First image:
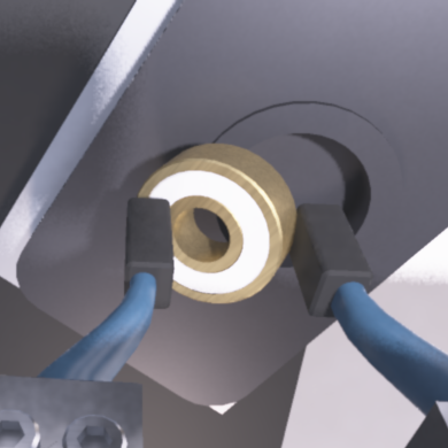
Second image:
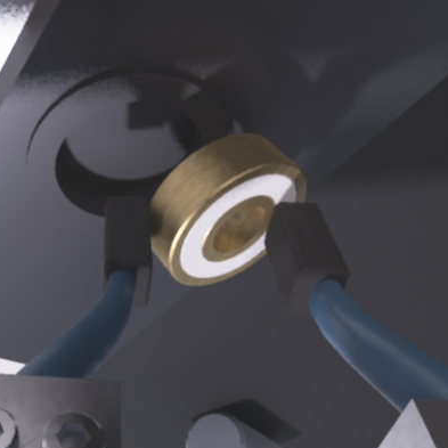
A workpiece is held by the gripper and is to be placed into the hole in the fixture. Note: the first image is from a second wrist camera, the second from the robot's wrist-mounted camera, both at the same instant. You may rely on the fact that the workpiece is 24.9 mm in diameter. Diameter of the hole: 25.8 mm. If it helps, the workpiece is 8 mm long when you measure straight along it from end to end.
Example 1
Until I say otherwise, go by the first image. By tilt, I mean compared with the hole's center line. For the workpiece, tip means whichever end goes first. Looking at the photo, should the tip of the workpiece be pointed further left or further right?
It should be pointed further left.
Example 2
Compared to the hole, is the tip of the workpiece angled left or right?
Right.
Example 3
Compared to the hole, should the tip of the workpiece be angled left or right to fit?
Left.
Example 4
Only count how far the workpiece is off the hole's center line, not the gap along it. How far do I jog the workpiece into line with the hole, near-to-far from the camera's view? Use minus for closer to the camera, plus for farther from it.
+4.1 mm
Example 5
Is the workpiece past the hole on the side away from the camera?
No
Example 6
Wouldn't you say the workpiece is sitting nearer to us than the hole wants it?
Yes
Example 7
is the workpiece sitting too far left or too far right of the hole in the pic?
too far left
